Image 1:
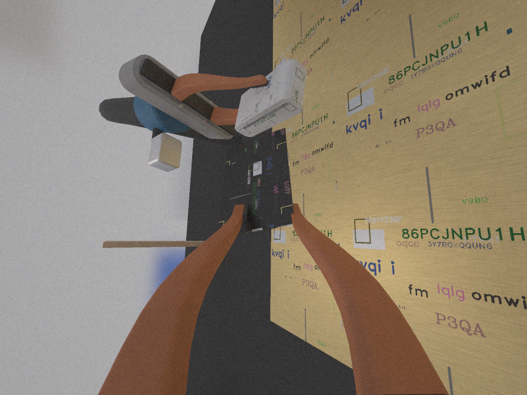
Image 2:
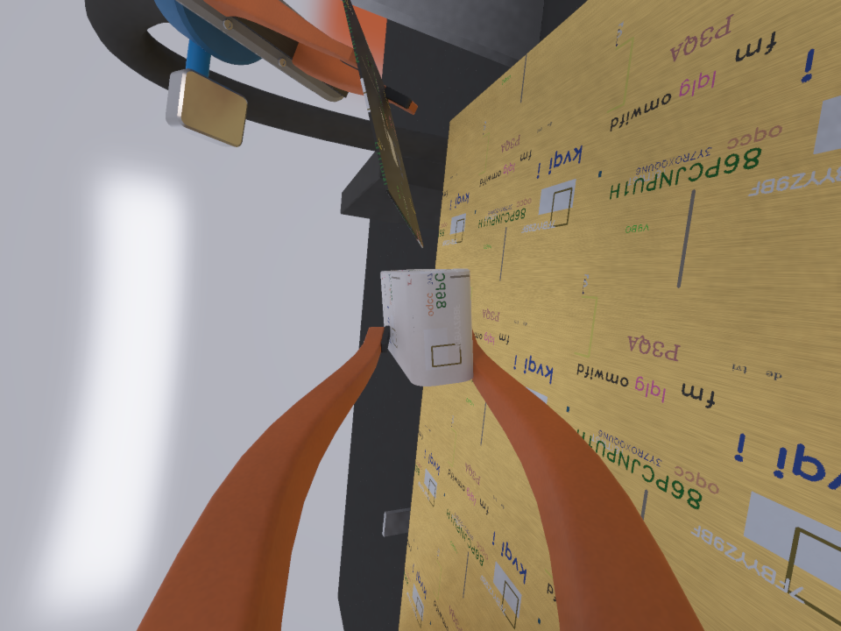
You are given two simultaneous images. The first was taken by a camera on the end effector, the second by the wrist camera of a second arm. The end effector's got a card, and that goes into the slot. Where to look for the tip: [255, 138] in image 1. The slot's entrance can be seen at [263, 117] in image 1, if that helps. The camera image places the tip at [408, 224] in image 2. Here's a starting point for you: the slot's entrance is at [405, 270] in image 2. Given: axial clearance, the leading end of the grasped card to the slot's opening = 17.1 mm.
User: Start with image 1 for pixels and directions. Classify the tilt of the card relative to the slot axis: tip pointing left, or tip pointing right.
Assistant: Left
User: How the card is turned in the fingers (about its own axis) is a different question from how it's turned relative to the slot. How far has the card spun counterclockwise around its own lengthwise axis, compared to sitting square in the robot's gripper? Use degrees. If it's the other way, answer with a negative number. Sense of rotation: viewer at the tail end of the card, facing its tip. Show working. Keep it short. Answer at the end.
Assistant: Across its tip, its midline runs from [229, 148] to [283, 128]
Square in the fingers, that would run from [224, 139] to [285, 138]
So it's rolled about 23° counterclockwise
=> 23
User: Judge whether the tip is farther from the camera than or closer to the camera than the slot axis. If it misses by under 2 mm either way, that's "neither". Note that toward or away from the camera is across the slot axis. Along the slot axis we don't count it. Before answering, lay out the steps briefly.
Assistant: Image 1: tip at [255, 138], slot at [263, 117]
Image 2: tip at [408, 224], slot at [405, 270]
Let g be the gap along the axis, d the offset away from image 1's camera, and s the offset to the right in image 1
s ≈ -3.8 mm
In image 1 it looks 18.0 mm out along the axis: 0.83 g + 0.56 d + 0.01 s = 18.0
In image 2 it looks 2.3 mm across the axis (right is positive): 0.71 d + 0.7 s = 2.3
Solving: g = 17.0 mm, d = 7.0 mm
=> Farther
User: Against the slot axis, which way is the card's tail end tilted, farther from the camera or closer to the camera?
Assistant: Closer
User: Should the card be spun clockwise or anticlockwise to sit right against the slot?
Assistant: anticlockwise
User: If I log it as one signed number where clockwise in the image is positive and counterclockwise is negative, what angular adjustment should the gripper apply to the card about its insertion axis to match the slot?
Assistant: -23°
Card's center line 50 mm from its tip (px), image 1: [254, 186]
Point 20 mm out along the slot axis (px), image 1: [259, 138]
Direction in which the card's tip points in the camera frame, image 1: [-0.01, -0.83, 0.55]
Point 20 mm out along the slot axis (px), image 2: [402, 219]
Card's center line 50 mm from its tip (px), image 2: [381, 111]
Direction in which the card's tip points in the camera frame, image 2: [0.22, 0.96, -0.18]
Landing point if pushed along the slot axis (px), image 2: [411, 270]
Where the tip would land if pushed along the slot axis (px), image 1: [258, 121]
